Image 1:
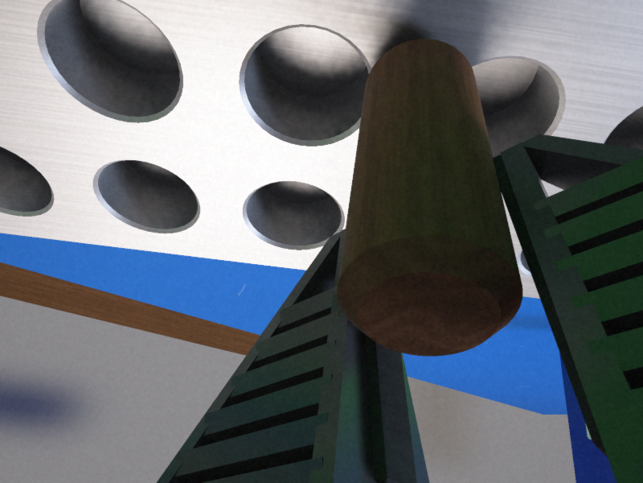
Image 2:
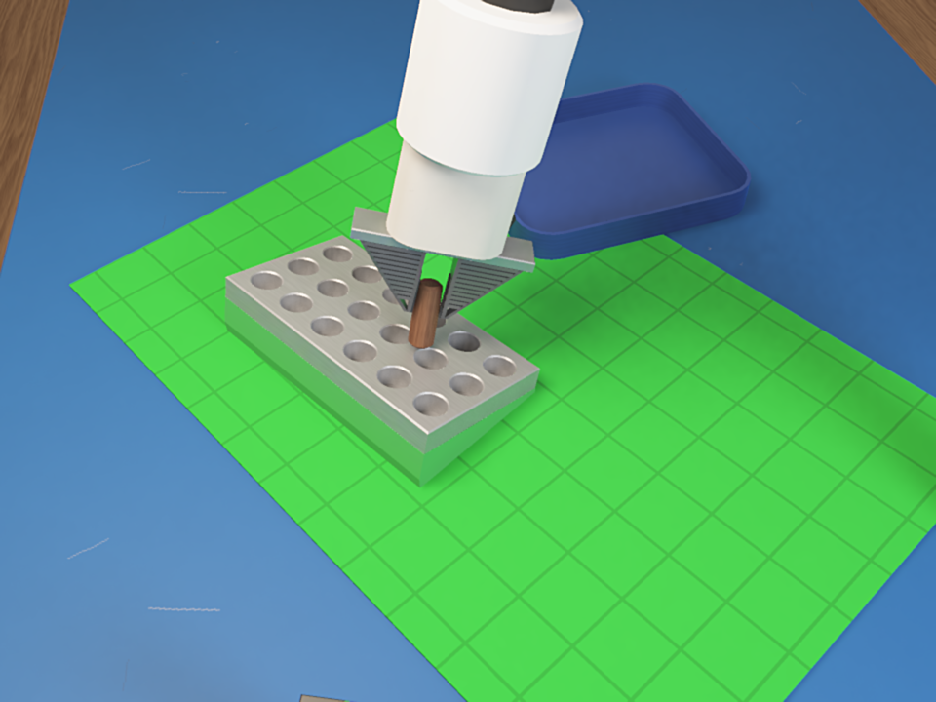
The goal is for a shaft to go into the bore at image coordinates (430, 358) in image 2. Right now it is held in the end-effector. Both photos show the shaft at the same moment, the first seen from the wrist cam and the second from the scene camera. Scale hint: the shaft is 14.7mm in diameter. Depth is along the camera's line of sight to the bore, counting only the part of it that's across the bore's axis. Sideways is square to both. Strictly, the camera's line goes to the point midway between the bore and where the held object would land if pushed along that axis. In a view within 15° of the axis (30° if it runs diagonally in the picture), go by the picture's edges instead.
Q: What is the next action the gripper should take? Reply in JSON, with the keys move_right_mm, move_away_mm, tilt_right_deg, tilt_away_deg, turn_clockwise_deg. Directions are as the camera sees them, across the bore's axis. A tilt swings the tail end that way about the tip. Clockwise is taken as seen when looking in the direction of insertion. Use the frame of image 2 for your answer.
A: {"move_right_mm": 7.1, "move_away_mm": -10.6, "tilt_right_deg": 0, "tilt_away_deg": -7, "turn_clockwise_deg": 0}
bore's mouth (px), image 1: (492, 119)
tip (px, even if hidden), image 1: (418, 87)
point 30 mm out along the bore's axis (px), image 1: (540, 291)
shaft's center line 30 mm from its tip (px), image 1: (424, 240)
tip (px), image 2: (420, 343)
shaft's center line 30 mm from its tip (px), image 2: (428, 296)
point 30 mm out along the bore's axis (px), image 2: (438, 314)
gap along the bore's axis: 0.8 mm
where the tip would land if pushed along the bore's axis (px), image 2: (420, 345)
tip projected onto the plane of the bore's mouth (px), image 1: (418, 84)
